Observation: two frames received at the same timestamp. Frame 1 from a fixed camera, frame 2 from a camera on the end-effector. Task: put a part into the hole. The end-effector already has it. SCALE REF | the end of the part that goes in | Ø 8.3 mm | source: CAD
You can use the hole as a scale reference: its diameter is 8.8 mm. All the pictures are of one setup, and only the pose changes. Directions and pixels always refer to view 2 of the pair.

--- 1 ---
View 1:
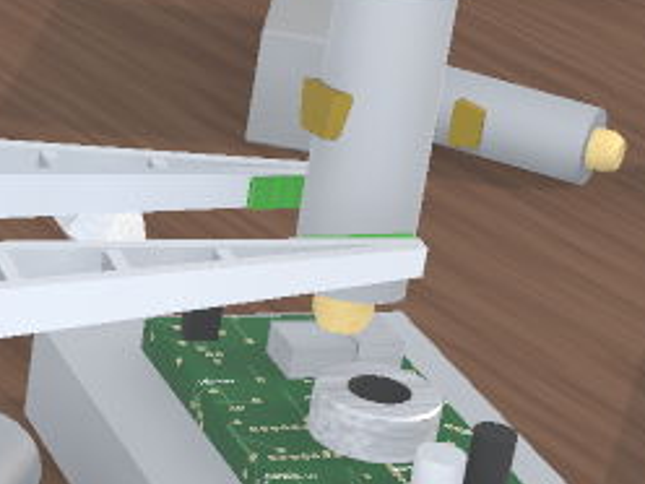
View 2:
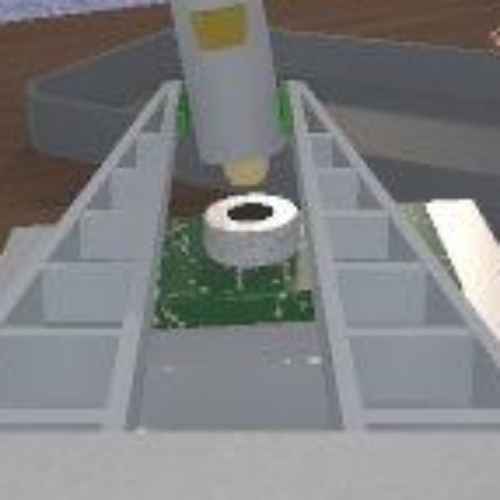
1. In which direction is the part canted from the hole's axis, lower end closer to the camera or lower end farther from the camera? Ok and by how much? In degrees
closer, 3°
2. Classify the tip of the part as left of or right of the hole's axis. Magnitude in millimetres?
0.0 mm
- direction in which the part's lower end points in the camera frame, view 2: [0.17, 0.97, 0.19]

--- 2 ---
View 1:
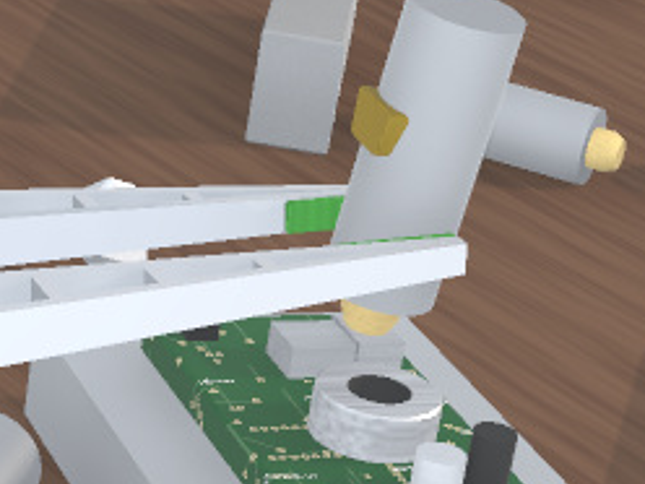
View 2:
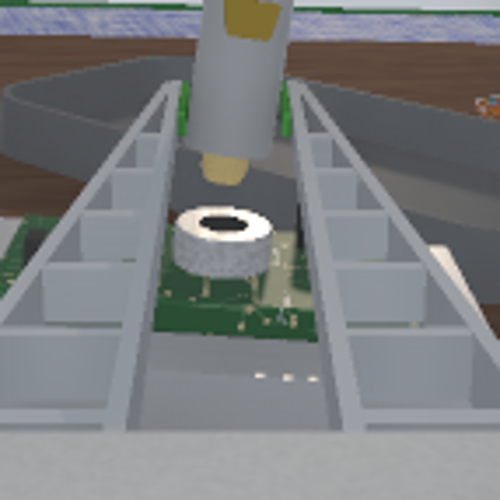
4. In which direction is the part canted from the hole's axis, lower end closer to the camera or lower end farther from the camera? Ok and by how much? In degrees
closer, 5°
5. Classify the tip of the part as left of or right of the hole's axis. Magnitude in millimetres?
left, 0.9 mm
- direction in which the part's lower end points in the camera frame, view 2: [-0.15, 0.99, 0.08]

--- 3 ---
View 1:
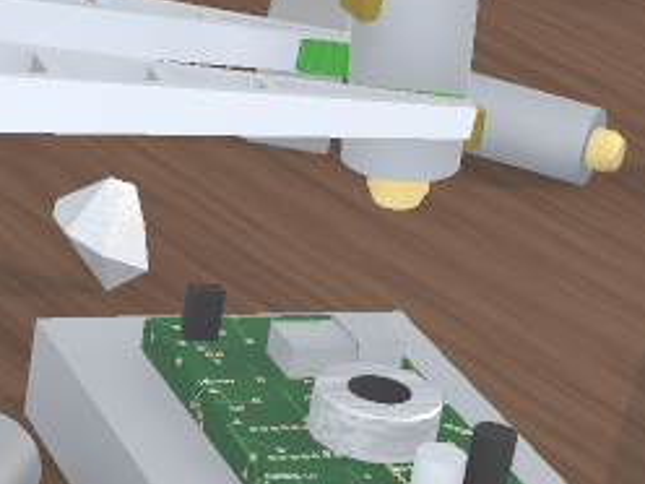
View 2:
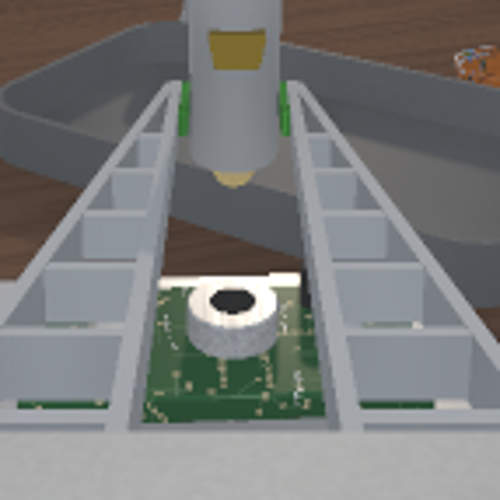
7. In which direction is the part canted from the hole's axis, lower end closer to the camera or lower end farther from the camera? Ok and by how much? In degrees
farther, 5°
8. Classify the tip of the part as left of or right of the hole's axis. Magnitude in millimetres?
0.0 mm
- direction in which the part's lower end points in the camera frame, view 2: [-0.01, 0.91, 0.42]

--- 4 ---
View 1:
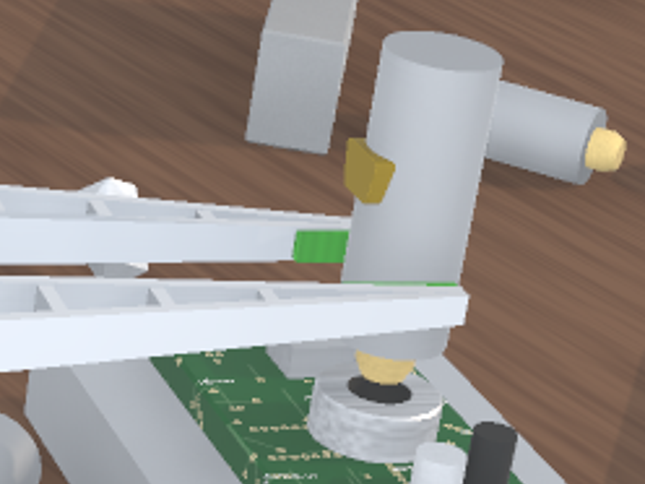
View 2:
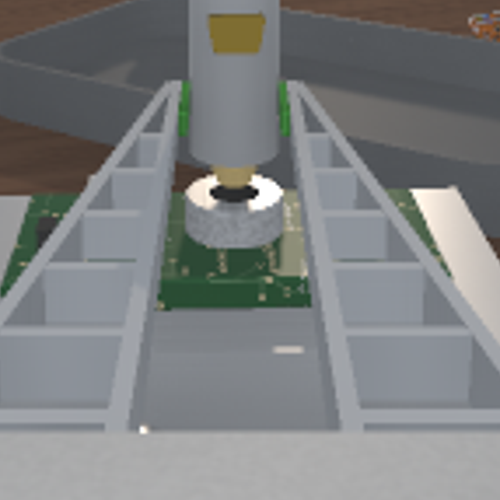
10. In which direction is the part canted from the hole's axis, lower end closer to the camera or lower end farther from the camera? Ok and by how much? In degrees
0°
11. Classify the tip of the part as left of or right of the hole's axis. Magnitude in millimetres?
0.0 mm
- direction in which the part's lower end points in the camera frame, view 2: [0.00, 0.96, 0.27]

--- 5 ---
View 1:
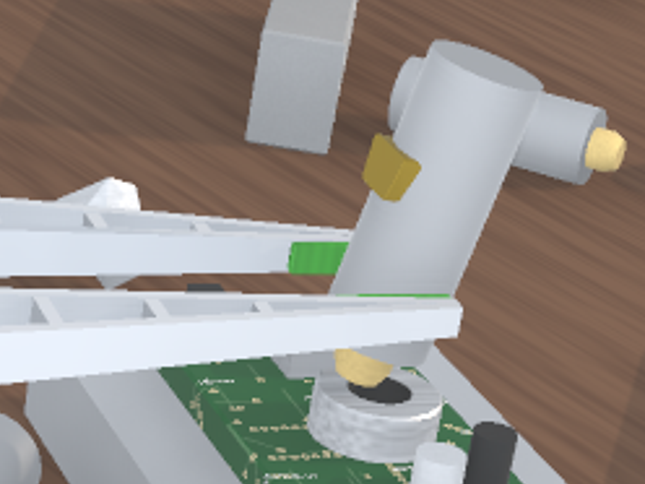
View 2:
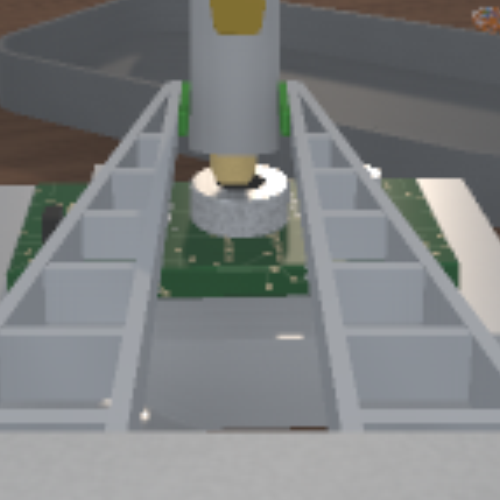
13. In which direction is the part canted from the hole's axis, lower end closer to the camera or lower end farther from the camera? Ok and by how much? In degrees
closer, 13°
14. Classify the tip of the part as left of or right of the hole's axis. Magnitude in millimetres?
left, 1.3 mm
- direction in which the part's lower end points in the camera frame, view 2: [-0.02, 1.00, 0.05]

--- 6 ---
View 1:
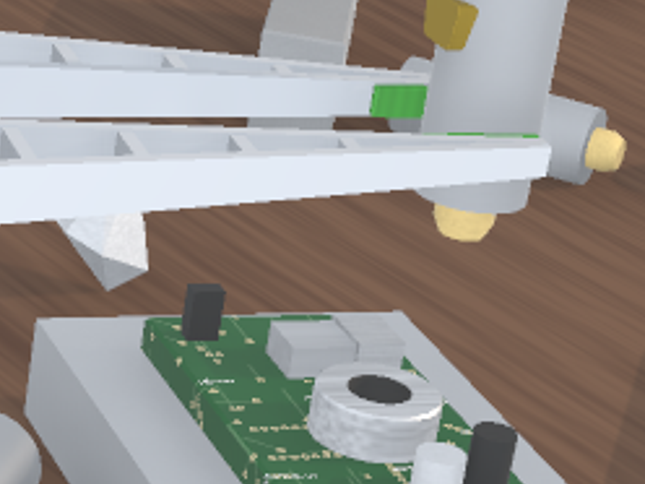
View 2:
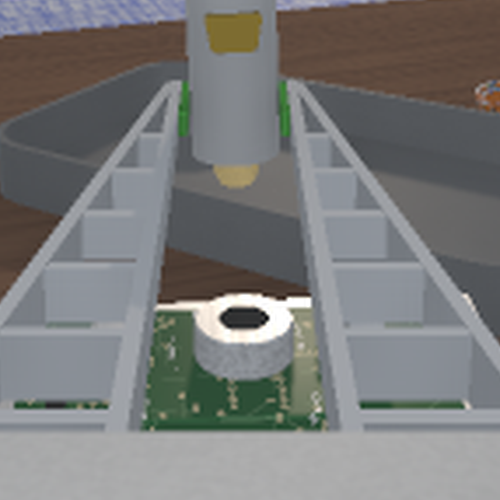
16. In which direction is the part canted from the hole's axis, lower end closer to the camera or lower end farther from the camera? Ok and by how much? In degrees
0°
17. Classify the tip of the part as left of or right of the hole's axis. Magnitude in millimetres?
left, 0.9 mm
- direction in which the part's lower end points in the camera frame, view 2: [0.03, 0.97, 0.25]
